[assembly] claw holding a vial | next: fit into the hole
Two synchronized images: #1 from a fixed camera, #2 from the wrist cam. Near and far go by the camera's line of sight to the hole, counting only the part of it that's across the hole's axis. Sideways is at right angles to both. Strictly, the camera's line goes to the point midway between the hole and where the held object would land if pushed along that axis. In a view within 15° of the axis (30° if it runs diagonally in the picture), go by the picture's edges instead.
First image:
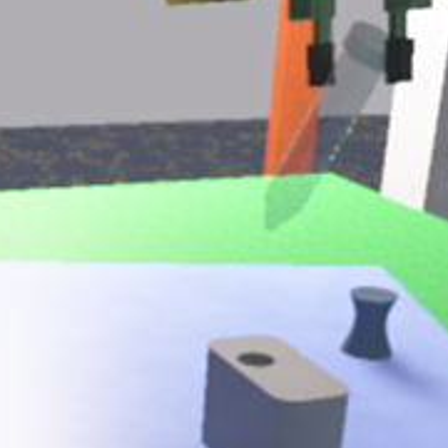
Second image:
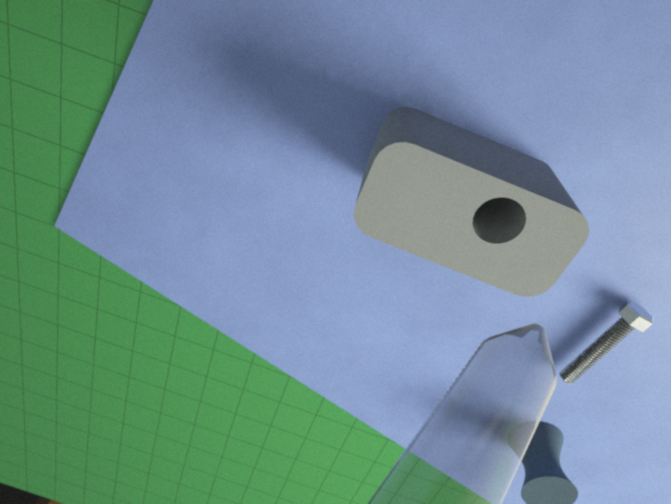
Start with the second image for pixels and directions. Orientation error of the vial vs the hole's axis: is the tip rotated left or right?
Right
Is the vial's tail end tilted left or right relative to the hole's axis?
Left
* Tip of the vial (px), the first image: (267, 228)
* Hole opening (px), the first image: (256, 359)
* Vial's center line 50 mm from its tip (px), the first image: (312, 151)
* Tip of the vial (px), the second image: (536, 331)
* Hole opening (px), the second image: (499, 221)
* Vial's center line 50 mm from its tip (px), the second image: (467, 449)
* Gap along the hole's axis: 74 mm
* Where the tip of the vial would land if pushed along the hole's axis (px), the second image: (499, 221)
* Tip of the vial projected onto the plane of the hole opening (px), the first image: (255, 359)
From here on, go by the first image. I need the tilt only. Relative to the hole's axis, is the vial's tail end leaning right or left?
Right
